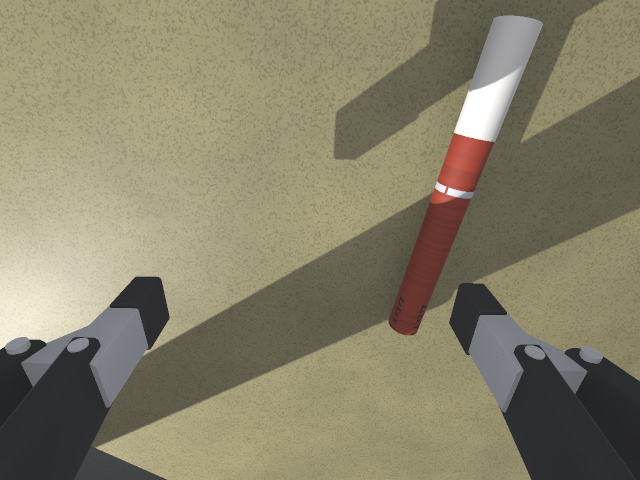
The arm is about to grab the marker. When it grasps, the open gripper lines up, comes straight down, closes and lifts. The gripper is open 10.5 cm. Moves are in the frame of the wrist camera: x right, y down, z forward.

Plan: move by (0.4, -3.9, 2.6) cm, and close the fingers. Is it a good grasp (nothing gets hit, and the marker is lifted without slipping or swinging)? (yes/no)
no

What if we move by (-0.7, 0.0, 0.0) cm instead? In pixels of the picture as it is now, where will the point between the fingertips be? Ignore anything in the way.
(292, 301)
